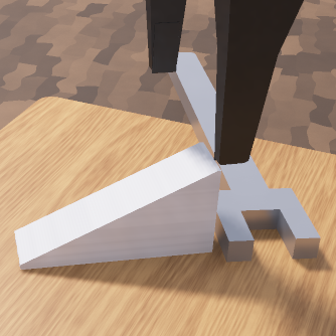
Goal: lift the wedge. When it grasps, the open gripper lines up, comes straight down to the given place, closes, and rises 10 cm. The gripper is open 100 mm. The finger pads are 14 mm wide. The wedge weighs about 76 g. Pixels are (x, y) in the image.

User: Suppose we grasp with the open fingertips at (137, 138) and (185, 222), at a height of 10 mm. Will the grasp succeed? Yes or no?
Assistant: No
